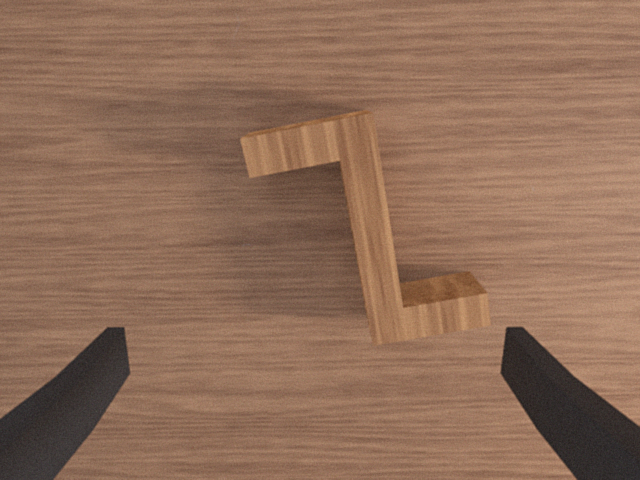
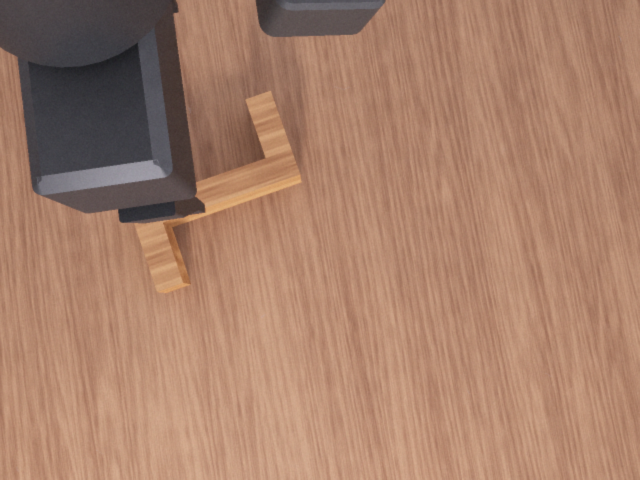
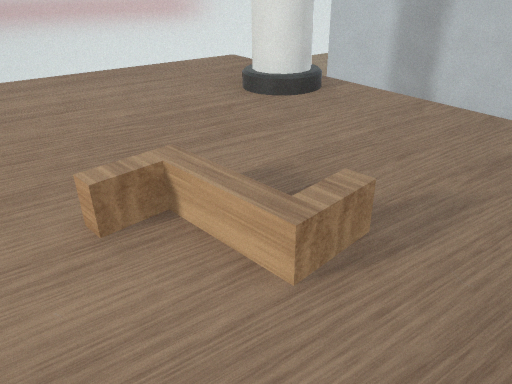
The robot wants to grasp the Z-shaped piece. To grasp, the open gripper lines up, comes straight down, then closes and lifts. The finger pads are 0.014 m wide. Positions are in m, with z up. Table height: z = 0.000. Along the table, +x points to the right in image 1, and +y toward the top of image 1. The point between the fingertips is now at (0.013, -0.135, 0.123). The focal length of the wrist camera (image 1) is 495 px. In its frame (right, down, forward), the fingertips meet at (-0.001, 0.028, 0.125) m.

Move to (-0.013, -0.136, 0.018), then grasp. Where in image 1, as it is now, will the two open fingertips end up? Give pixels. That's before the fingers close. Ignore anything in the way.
(154, 234) and (362, 234)

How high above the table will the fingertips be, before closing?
0.018 m

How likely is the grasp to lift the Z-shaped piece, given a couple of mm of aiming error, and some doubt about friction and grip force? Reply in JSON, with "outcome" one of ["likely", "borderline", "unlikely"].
{"outcome": "unlikely"}
